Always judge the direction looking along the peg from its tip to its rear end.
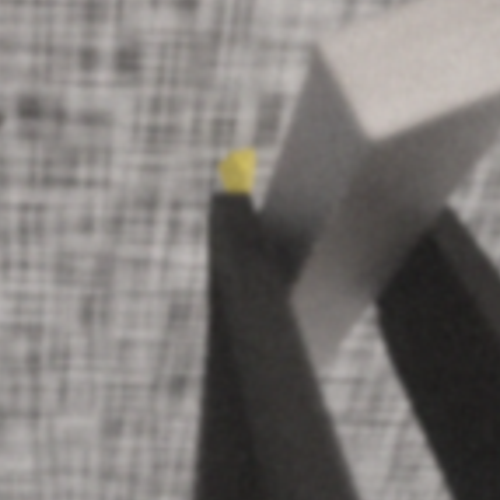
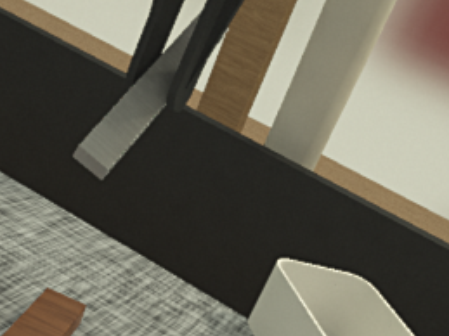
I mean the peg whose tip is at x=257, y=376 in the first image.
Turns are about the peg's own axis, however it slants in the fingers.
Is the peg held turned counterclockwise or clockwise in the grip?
clockwise
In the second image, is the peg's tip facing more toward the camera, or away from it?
toward
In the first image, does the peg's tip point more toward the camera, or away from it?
away
